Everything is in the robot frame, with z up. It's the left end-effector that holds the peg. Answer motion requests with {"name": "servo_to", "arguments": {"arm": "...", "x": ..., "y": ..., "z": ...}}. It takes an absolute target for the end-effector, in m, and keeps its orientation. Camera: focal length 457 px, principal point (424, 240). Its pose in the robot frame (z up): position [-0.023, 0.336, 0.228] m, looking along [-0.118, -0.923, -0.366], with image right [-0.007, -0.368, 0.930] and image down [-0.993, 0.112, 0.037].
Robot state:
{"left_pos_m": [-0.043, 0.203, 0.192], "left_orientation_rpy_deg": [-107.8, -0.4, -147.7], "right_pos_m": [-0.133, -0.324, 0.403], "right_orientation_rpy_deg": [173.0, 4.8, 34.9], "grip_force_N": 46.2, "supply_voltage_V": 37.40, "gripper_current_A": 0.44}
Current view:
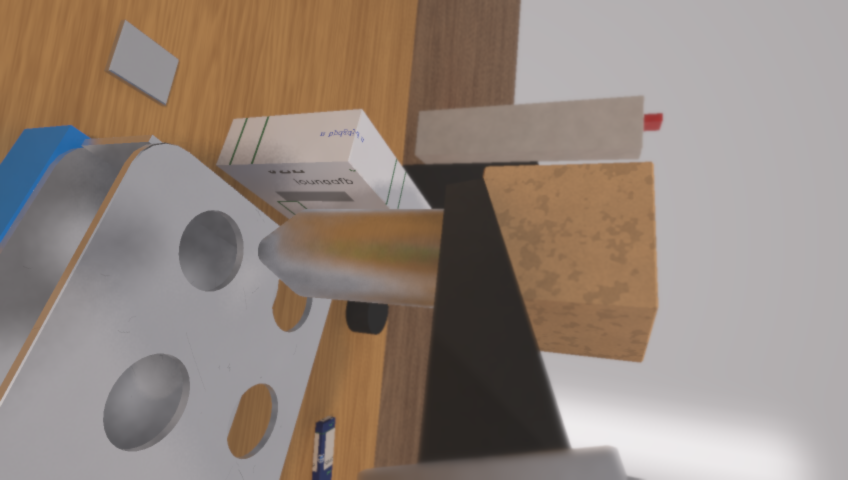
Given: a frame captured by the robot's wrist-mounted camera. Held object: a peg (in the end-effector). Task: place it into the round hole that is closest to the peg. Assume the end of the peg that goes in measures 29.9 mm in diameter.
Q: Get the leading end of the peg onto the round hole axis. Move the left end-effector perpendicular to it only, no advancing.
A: {"name": "servo_to", "arguments": {"arm": "left", "x": -0.045, "y": 0.197, "z": 0.192}}
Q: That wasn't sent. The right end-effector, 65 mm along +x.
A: {"name": "servo_to", "arguments": {"arm": "right", "x": -0.068, "y": -0.324, "z": 0.403}}
